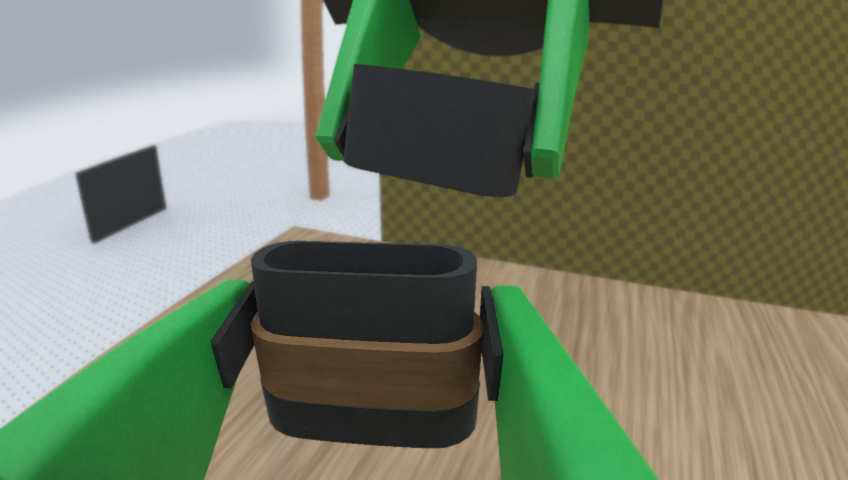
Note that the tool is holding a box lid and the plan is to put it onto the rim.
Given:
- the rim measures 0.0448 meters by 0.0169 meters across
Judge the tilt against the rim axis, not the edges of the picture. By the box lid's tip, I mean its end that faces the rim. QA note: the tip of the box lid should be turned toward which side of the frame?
Right
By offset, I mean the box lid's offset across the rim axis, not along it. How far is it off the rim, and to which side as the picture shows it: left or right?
15.3 mm to the right
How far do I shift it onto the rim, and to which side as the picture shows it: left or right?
15.3 mm to the left
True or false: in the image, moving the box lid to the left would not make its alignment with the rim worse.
True
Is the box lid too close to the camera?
No.
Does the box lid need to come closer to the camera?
Yes.
